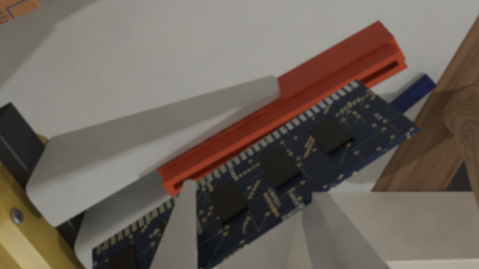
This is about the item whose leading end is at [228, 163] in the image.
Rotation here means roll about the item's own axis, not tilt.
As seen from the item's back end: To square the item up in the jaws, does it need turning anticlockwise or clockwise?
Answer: clockwise
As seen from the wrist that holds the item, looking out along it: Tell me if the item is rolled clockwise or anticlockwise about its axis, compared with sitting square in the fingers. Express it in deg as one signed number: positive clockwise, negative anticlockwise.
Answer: -29.6
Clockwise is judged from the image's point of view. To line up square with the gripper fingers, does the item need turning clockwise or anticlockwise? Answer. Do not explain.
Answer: clockwise
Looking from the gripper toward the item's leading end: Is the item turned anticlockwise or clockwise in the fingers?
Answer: anticlockwise
